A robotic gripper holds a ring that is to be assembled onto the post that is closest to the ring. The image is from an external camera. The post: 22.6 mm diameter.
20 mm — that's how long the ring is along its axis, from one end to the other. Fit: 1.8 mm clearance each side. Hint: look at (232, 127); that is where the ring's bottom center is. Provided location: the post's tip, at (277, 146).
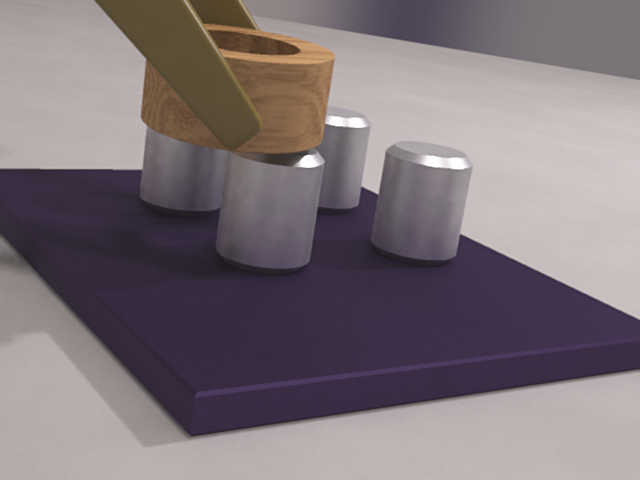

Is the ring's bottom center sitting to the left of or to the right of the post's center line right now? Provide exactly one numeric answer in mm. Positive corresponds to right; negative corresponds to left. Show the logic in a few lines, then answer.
Bottom at (232, 127), post at (277, 146)
Gap along the axis ≈ 2.8 mm
Pushed straight on, it lands at (230, 138)
Its miss has a component of 47.2 px left
Scale that way ≈ 4.34 px/mm
Offset = 47.2 / 4.34 = 10.9 mm
Answer: -10.9
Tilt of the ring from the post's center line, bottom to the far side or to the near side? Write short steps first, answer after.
If it were straight, the ring would be seen about 79° from end-on
It's seen about 76° from end-on
Its top leans 79 - 76 = 3° to the near side, so its bottom points to the far side
Answer: far side
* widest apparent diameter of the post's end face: 80 px
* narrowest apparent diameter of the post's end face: 16 px
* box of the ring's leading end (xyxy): [140, 103, 321, 154]
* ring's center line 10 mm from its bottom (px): (237, 84)
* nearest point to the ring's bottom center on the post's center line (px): (279, 134)
